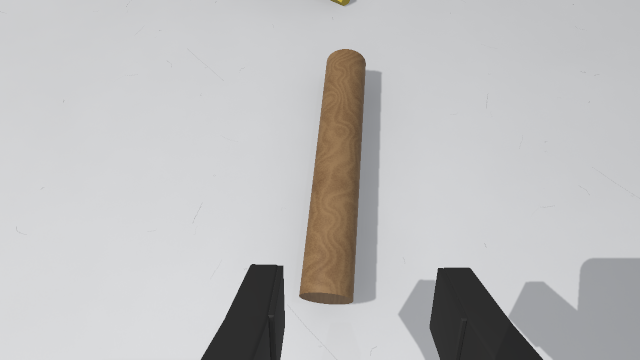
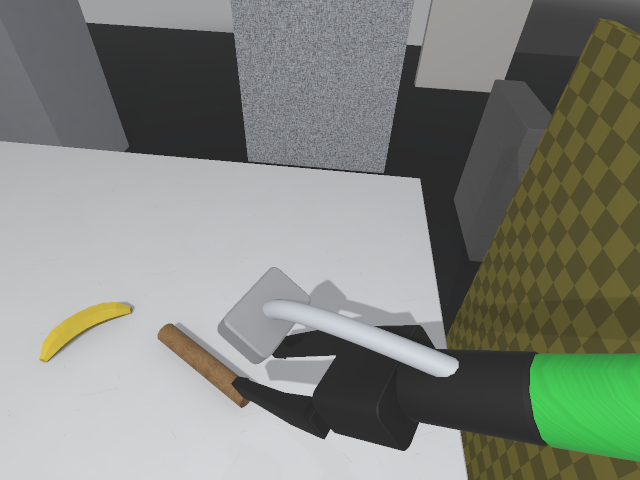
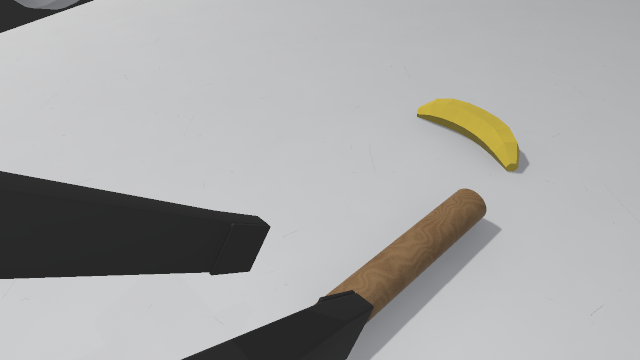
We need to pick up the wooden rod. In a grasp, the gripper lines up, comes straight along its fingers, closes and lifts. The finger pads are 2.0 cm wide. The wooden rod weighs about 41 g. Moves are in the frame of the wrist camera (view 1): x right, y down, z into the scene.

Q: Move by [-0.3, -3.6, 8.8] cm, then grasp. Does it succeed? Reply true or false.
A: true

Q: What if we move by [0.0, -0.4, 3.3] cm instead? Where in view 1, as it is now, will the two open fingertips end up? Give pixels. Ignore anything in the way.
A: [292, 256] and [406, 258]

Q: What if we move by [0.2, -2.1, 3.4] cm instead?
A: [297, 211] and [409, 212]

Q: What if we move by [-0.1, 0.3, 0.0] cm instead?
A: [280, 305] and [429, 307]
